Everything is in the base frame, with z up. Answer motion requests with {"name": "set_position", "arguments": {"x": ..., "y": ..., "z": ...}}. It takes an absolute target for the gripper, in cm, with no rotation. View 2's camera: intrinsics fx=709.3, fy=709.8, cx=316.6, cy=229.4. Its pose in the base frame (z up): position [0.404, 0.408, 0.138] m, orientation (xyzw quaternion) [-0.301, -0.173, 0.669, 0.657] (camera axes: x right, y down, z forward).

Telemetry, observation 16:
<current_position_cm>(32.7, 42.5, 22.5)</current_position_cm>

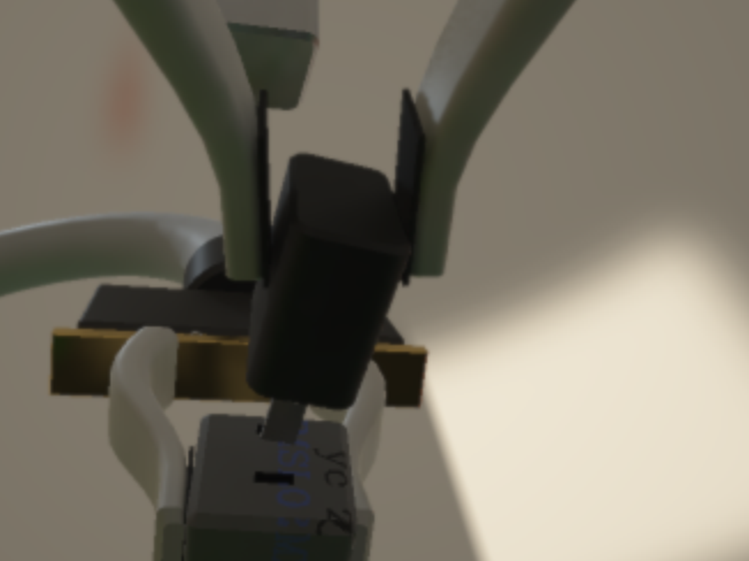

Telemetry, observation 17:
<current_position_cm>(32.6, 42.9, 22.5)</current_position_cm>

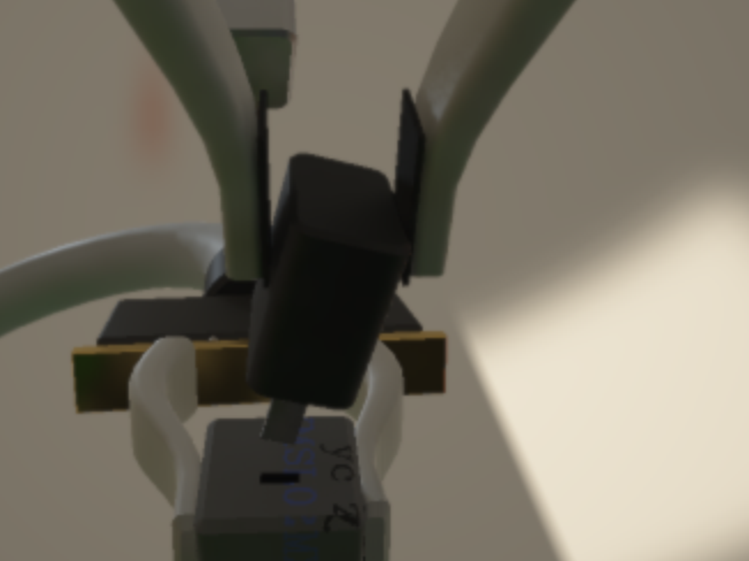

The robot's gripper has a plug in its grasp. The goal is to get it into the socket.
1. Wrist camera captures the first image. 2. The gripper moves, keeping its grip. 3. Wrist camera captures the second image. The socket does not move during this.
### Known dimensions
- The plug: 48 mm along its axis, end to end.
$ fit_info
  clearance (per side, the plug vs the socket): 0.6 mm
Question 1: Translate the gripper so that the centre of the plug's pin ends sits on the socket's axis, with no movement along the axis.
{"name": "set_position", "arguments": {"x": 32.6, "y": 42.9, "z": 22.5}}

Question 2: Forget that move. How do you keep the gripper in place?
{"name": "set_position", "arguments": {"x": 32.6, "y": 42.9, "z": 22.5}}
